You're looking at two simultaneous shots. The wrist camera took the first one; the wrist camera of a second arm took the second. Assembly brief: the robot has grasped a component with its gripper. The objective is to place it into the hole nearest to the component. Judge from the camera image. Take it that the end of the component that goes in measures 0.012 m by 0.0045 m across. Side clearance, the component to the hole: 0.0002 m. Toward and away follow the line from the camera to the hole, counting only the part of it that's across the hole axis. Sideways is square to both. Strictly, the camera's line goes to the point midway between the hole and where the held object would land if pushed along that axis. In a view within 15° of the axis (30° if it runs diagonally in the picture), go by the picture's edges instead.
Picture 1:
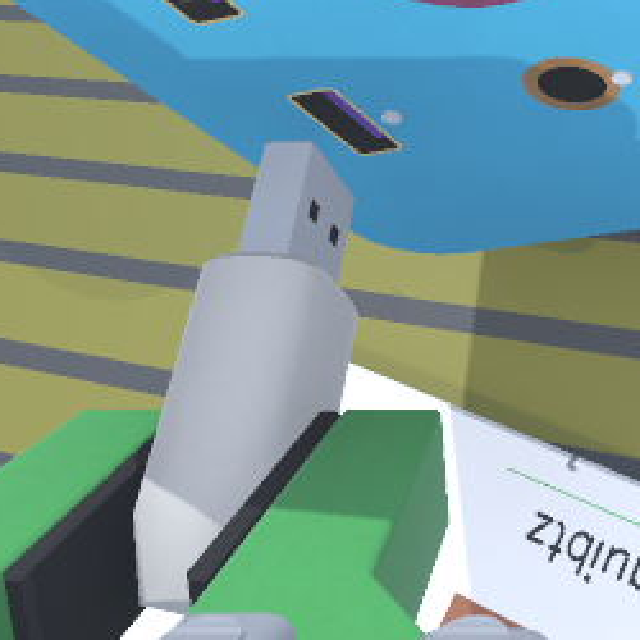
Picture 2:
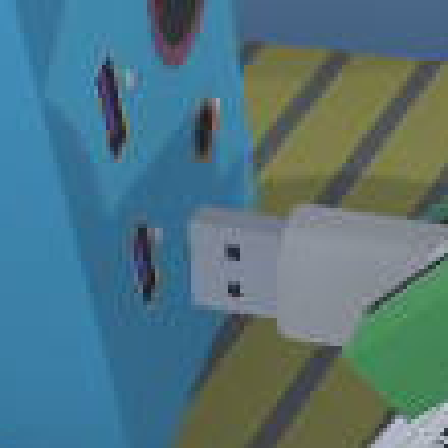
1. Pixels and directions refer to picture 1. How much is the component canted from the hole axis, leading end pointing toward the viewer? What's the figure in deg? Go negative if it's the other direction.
0
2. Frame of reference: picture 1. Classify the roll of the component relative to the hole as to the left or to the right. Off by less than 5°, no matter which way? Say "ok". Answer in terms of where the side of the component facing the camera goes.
right
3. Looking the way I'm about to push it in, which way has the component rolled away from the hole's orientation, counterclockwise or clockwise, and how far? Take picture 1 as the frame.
Clockwise, 16°.
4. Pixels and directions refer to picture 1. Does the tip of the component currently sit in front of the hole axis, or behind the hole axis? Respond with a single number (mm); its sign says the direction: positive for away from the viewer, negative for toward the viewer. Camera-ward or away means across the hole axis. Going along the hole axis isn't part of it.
-2
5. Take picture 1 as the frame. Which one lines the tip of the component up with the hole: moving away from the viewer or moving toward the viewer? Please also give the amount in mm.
away, 2 mm
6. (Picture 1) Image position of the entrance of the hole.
(347, 123)
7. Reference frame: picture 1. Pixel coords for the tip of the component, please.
(312, 170)
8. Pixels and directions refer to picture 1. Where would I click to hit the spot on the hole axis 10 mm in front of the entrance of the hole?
(327, 210)
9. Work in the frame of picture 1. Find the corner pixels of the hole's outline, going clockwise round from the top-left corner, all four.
(288, 96), (331, 89), (400, 147), (361, 154)
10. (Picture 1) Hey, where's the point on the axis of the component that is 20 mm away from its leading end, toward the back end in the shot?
(265, 372)
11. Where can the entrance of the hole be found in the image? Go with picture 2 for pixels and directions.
(144, 263)
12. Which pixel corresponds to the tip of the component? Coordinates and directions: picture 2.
(195, 255)
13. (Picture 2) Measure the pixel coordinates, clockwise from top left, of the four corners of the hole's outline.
(143, 215), (157, 283), (145, 310), (130, 242)
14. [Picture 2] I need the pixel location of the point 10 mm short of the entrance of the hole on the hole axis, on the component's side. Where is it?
(220, 276)
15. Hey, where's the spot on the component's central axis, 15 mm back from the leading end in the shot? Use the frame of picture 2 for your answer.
(312, 274)
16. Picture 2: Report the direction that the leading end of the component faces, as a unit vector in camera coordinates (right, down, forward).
[-0.97, -0.18, 0.14]
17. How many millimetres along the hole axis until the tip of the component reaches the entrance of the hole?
7 mm
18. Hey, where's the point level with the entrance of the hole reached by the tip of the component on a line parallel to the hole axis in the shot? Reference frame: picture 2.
(140, 246)
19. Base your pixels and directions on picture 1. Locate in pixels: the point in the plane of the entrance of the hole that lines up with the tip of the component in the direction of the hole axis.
(327, 107)
